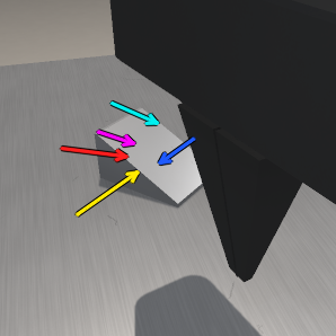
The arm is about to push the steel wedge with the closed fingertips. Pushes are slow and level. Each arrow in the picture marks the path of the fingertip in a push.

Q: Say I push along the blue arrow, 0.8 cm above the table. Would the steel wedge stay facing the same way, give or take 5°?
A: No
